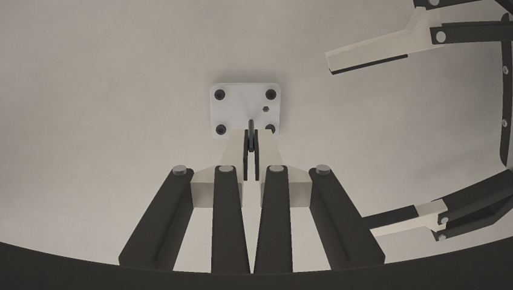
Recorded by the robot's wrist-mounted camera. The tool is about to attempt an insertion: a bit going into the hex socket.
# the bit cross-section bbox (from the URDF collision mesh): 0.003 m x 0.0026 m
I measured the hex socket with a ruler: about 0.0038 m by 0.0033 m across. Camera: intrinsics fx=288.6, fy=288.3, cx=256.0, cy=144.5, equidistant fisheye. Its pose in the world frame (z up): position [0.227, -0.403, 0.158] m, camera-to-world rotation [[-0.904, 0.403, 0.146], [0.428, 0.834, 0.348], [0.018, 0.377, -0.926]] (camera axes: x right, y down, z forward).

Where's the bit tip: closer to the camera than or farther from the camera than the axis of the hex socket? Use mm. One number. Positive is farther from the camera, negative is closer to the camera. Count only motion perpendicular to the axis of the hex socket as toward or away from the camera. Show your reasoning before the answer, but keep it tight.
Leading end at (251, 121), hex socket at (266, 109)
Gap along the axis ≈ 0.1 mm
Pushed straight in, it lands at (251, 121)
Its miss has a component of 10.7 px farther from the camera
Scale that way ≈ 1.73 px/mm
Offset = 10.7 / 1.73 = 6.2 mm
Final answer: 6.2
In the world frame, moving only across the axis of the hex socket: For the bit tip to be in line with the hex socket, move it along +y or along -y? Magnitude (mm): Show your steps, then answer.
Move right ≈ 8.8 mm, along [-0.94, 0.35, 0.00]
Move farther from the camera ≈ -6.2 mm, along [0.35, 0.94, 0.00]
y: 8.8 × 0.35 + -6.2 × 0.94 = -2.7 mm
Final answer: -y, 2.7 mm
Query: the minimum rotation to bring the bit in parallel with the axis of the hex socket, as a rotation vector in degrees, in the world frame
[0, 0, 0]
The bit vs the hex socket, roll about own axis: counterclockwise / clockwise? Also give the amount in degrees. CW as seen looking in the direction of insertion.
Can't tell exactly from this view: somewhere between 7 degrees clockwise and 37 degrees counterclockwise. A closer look or another angle would help.
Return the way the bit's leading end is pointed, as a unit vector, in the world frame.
[0.00, 0.00, -1.00]
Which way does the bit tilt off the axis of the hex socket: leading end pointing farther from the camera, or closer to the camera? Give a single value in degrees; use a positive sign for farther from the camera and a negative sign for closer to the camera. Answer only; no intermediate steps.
0
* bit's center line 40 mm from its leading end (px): (251, 149)
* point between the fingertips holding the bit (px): (251, 138)
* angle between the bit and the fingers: 0 degrees
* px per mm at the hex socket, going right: 1.8
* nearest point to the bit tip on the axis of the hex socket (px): (266, 109)
